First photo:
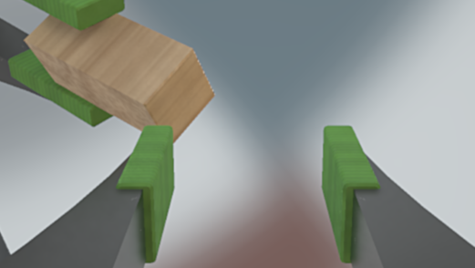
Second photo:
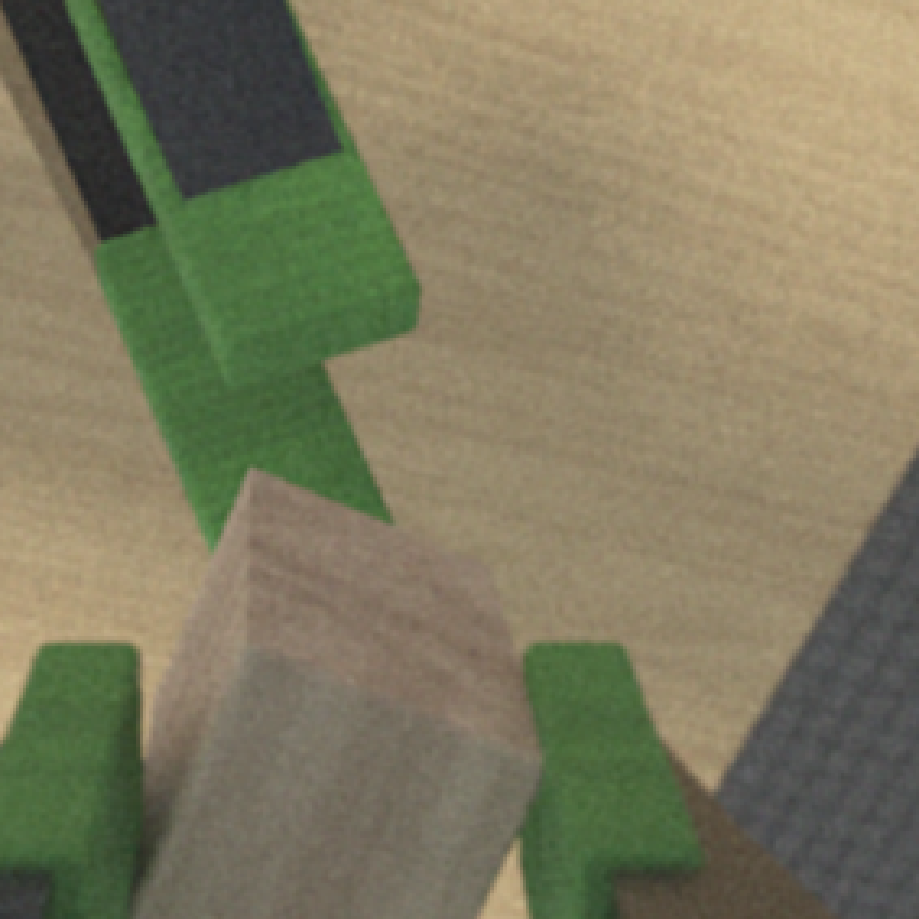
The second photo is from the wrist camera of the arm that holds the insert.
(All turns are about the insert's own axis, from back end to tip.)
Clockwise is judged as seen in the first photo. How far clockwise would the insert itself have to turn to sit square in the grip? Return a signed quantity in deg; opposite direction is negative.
23

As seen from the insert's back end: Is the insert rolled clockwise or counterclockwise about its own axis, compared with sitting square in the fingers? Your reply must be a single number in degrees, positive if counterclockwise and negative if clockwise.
-23

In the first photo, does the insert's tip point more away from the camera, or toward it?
toward
